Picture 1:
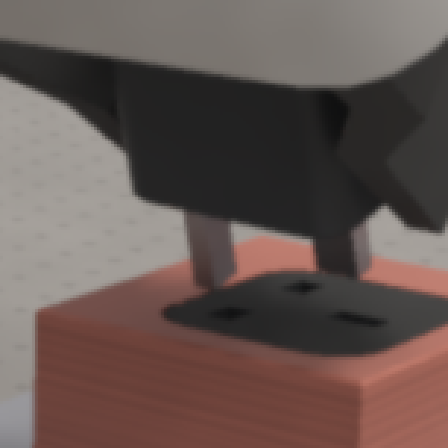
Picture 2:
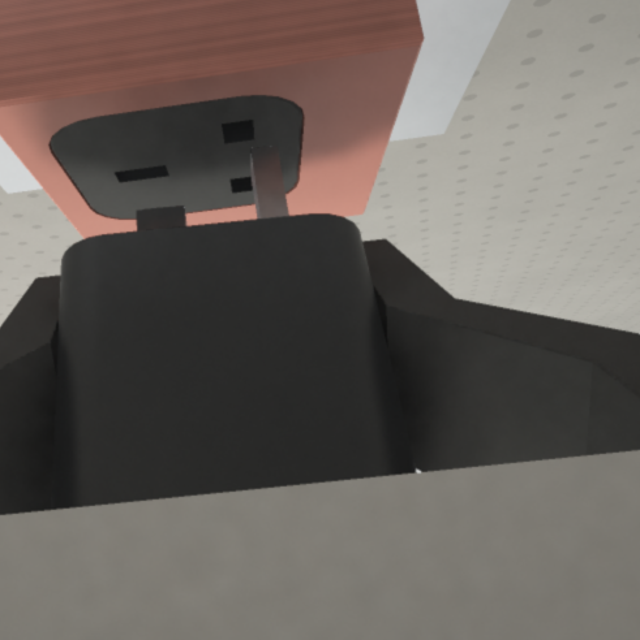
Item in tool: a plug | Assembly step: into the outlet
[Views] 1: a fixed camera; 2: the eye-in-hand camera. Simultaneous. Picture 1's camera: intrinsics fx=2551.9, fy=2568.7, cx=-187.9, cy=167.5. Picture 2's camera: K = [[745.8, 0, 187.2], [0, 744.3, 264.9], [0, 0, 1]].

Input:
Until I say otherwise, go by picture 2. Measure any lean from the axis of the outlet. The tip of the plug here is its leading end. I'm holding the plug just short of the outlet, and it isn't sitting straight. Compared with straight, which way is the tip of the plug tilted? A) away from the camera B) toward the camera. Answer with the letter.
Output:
A
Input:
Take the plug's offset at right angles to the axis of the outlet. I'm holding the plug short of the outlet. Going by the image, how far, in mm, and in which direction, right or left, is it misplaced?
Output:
2.7 mm, right
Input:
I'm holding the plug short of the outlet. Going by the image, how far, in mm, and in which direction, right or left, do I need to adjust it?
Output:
2.7 mm, left
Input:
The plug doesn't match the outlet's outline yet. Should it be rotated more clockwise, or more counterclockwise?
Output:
It should be rotated more counterclockwise.
